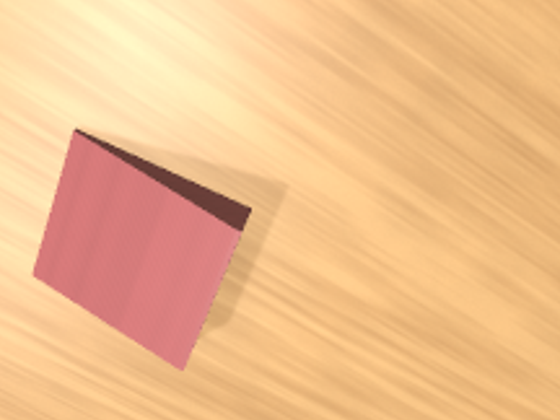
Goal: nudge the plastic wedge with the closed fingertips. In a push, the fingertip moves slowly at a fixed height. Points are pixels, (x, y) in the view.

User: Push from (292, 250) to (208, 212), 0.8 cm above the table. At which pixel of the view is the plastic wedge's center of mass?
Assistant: (157, 259)

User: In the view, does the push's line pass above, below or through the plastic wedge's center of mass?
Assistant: Above it

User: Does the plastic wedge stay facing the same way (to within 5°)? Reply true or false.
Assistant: false
